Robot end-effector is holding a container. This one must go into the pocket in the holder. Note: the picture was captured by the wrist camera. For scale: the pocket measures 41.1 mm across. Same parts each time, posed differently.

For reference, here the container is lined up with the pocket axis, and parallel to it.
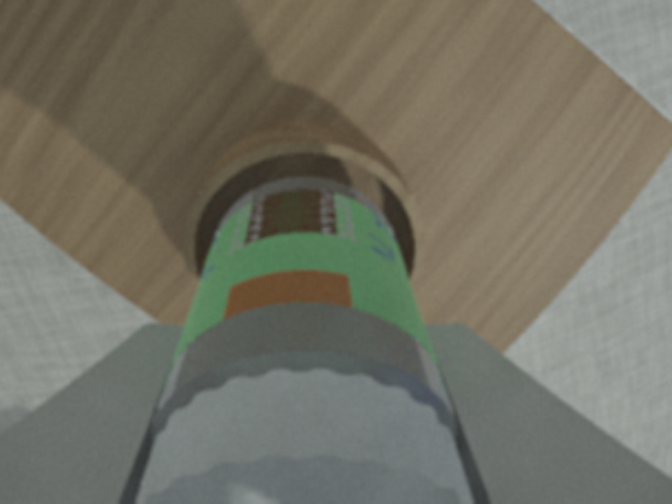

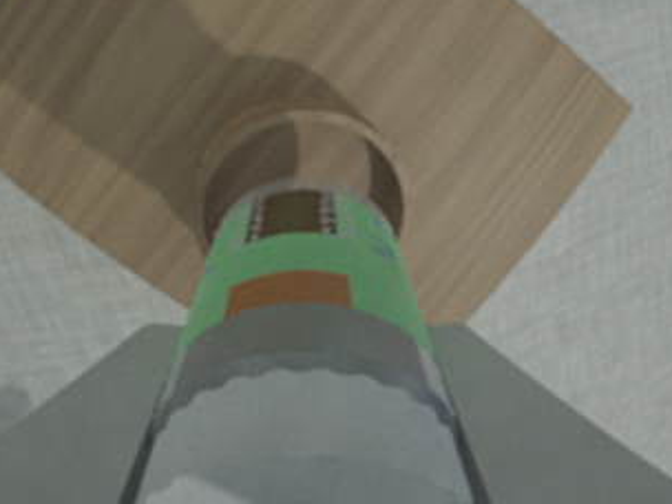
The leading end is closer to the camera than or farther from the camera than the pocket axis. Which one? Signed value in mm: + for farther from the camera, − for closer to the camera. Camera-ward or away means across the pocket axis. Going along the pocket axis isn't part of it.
+2.4

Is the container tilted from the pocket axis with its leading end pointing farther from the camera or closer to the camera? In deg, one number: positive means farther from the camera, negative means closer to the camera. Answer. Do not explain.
+2

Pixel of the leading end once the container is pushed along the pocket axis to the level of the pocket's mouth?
(298, 230)

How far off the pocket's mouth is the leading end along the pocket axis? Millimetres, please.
12.5 mm
